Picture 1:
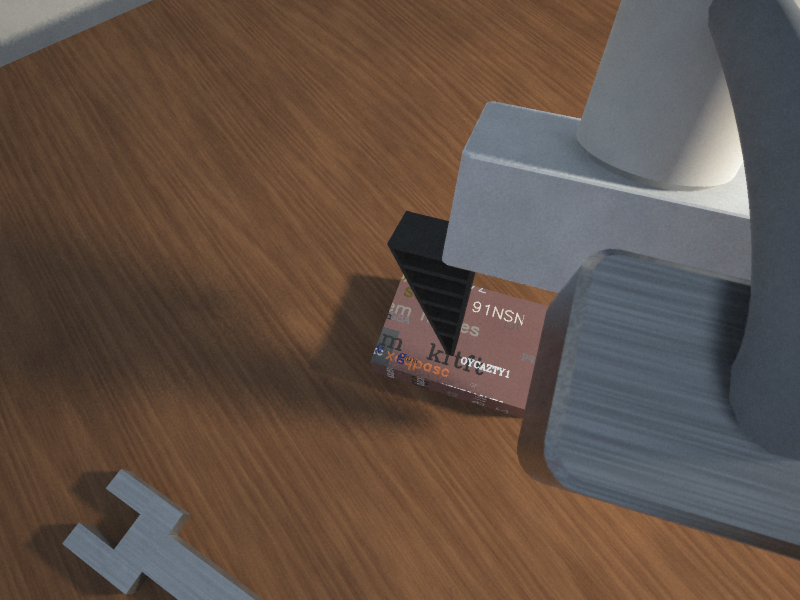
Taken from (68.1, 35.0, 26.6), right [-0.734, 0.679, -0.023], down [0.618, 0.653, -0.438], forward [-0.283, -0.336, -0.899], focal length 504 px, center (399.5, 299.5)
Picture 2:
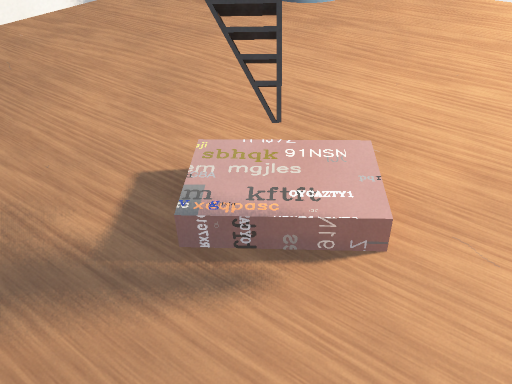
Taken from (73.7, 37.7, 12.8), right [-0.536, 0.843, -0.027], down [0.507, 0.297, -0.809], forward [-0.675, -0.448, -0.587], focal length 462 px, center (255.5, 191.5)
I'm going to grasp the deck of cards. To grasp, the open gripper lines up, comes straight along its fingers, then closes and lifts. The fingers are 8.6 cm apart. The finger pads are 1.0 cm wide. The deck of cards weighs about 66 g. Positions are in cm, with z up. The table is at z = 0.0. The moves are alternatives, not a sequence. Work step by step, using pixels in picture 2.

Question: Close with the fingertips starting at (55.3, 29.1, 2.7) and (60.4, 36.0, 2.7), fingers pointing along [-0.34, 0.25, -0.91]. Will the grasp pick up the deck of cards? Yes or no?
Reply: Open fingertips: (315, 113) and (431, 217)
Their height above the table: 2.7 cm
Way in: clear.
Between the pads: nothing. They close 1.0 cm short of it.
Answer: No

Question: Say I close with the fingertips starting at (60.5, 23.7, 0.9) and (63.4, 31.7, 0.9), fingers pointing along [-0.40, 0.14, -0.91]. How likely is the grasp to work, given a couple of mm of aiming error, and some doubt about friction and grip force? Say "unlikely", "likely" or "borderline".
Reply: Open fingertips: (163, 165) and (278, 264)
Their height above the table: 0.9 cm
Way in: clear.
The fingers overlap it by 1.0 cm from their tips.
They meet a corner or a slope.
That's too steep for friction to hold.
Answer: unlikely
